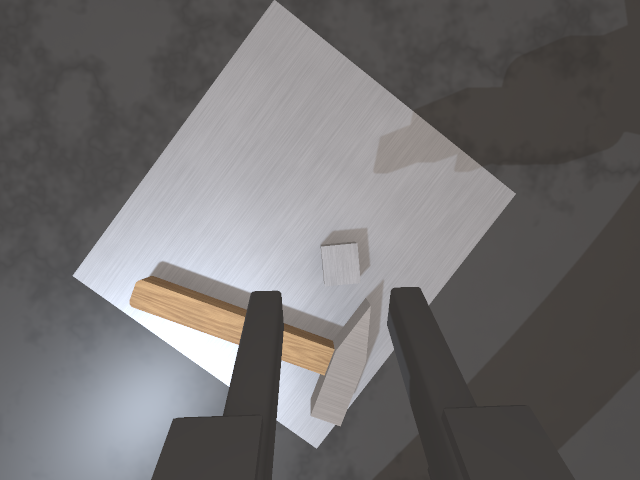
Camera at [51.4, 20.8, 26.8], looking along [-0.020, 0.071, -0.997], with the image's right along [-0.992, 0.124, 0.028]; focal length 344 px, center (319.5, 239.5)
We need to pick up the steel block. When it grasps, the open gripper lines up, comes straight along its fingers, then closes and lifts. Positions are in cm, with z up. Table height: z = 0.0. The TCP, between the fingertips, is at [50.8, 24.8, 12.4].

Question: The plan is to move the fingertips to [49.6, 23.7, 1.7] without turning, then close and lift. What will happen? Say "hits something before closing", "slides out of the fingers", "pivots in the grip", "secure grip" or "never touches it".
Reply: secure grip
